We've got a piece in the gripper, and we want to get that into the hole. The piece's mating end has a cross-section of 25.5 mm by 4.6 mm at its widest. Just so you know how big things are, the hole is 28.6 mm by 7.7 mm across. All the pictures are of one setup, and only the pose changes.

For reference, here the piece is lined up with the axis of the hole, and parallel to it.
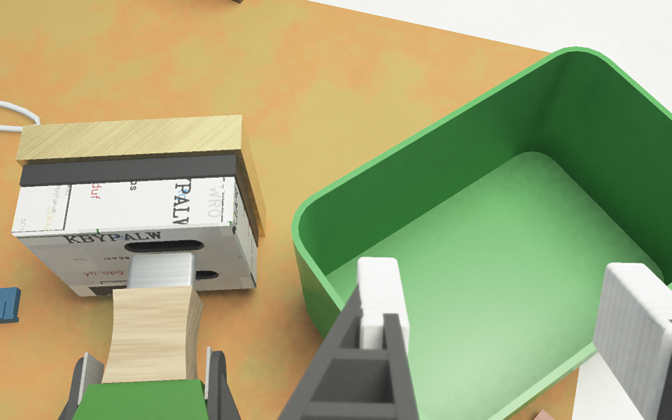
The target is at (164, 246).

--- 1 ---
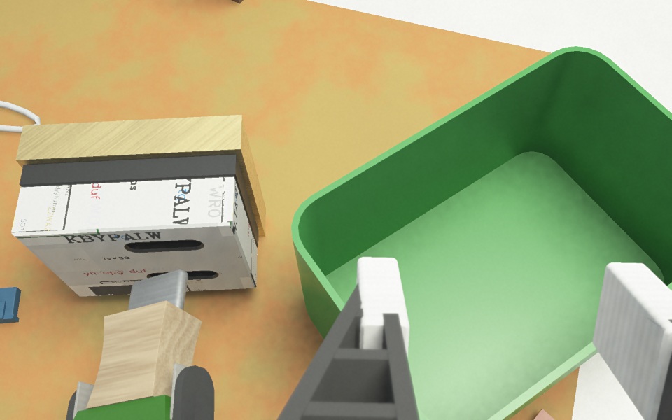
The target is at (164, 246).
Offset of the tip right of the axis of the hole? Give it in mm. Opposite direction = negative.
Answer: -0.5
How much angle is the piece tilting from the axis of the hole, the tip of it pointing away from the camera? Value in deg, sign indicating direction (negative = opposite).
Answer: 5.1
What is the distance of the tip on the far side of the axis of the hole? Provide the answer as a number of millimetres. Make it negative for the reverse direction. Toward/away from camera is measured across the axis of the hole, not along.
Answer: 2.0
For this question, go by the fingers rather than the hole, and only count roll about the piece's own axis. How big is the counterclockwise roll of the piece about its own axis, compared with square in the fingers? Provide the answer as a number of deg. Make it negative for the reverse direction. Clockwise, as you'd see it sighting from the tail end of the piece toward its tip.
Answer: 0.0
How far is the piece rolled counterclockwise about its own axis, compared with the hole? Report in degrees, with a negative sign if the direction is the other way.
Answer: 25.6
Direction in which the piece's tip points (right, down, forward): [-0.01, -0.84, 0.55]
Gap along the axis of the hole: 12.5 mm

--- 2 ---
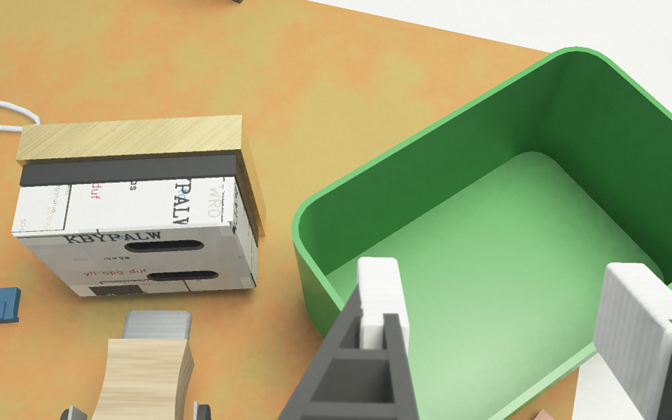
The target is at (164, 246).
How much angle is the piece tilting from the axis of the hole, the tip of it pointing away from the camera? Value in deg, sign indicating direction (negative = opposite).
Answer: 11.1
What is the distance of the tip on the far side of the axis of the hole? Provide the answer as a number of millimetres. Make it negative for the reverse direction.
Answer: 16.1
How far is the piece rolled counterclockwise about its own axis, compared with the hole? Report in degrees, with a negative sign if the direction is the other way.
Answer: -3.8
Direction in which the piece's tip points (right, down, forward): [-0.01, -0.77, 0.64]
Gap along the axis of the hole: 21.5 mm

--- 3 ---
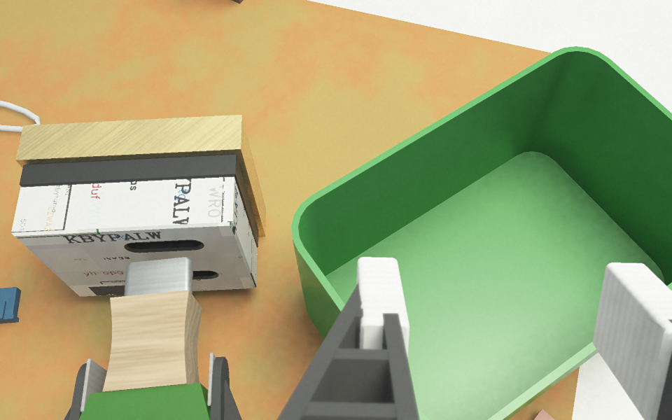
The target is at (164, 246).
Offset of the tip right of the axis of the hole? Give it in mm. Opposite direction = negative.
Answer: -1.2
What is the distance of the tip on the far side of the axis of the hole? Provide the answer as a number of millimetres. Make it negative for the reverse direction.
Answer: 1.6
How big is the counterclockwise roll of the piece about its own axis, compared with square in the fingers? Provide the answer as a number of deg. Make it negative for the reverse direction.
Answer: 2.0
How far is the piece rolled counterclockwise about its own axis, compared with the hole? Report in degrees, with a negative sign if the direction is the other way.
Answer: 2.0
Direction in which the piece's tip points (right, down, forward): [-0.08, -0.88, 0.46]
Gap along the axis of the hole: 5.9 mm

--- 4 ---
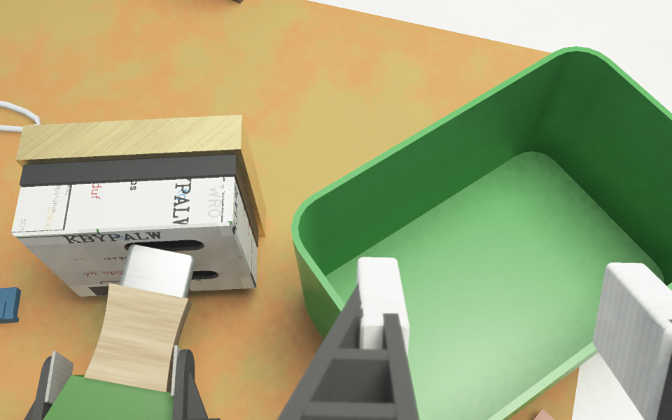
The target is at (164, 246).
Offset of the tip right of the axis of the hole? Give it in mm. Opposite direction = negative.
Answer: -0.2
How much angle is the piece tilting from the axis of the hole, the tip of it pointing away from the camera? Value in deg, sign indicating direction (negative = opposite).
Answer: -15.2
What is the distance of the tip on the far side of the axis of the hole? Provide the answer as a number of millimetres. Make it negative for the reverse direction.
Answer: -1.2
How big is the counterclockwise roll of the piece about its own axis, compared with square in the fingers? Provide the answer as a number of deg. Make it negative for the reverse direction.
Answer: -9.4
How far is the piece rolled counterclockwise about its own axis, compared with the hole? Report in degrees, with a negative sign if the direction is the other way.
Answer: -10.8
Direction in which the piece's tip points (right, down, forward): [0.18, -0.95, 0.26]
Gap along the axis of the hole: 2.6 mm

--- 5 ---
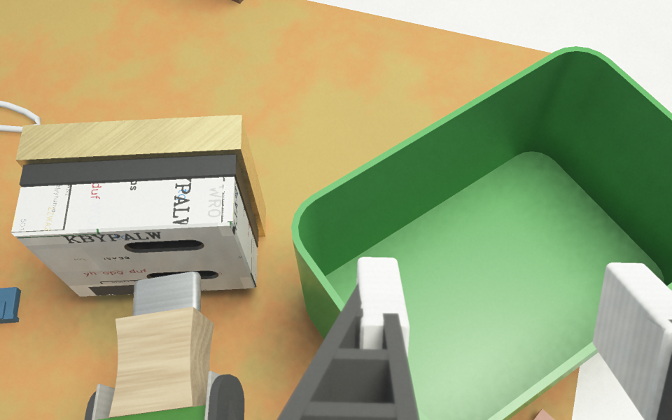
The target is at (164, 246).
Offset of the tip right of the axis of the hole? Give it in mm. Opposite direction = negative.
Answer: 2.1
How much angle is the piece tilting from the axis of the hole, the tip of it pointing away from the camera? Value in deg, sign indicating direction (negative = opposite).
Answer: 0.8
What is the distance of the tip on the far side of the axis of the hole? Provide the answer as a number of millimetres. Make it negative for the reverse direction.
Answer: -5.1
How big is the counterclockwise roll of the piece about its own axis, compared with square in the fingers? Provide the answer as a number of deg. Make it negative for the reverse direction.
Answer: -11.6
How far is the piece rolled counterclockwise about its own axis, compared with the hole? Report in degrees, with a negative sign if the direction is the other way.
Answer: 9.3
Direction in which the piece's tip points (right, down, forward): [-0.09, -0.88, 0.46]
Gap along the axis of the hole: 15.0 mm

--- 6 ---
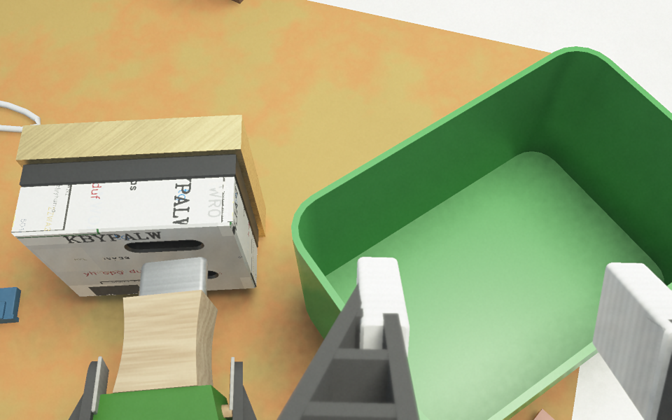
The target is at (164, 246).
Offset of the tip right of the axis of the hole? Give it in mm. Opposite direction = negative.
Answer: 4.4
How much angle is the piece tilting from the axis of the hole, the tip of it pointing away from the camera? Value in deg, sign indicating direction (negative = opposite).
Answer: 1.9
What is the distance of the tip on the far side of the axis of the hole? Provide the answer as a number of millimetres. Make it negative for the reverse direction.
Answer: -4.0
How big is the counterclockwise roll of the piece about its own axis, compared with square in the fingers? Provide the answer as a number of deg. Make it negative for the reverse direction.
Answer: 16.2
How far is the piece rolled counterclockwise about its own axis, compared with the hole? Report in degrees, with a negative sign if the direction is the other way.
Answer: 5.7
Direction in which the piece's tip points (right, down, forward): [-0.05, -0.87, 0.49]
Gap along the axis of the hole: 8.1 mm

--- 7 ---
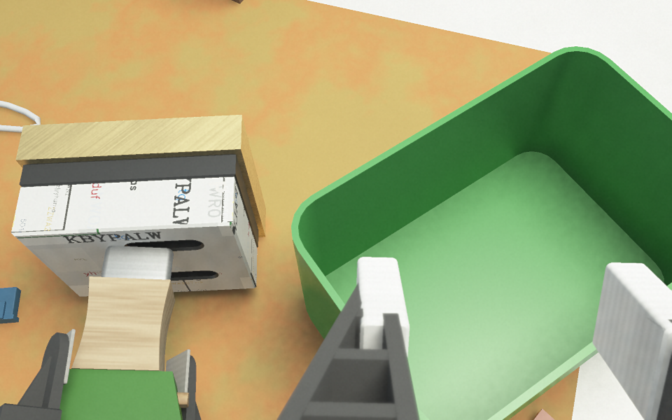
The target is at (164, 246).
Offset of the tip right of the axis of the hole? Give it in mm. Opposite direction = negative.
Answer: -8.8
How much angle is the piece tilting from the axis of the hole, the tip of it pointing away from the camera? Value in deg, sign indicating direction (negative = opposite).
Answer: 2.1
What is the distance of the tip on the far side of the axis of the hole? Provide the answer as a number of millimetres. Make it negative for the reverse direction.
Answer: 3.3
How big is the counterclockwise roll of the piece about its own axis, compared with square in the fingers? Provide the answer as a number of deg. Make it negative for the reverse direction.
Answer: 31.8
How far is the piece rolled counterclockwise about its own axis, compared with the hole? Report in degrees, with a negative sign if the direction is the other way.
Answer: -8.7
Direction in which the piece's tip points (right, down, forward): [-0.01, -0.86, 0.50]
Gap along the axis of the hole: 0.6 mm
